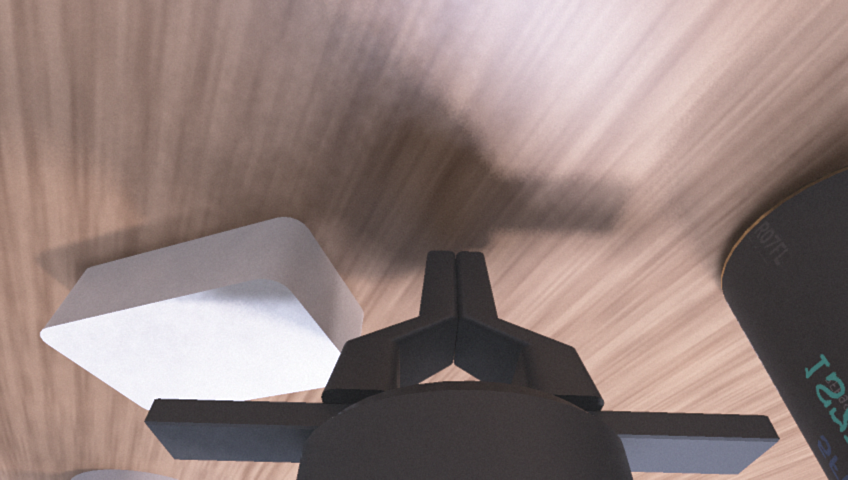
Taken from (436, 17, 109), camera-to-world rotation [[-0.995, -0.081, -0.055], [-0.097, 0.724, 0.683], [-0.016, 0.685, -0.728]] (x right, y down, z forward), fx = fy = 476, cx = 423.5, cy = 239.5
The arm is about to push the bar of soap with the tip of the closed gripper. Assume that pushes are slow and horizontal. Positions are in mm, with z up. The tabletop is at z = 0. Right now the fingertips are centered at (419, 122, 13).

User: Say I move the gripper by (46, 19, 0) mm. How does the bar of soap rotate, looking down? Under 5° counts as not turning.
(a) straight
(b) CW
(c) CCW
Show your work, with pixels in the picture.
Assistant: The push goes from (453, 279) to (303, 308).
In the picture, it goes mostly left.
The center of mass is at (217, 325).
The push's line passes through the center of mass.
Pushing left, through the center of mass, slides it with almost no turn.
Answer: a
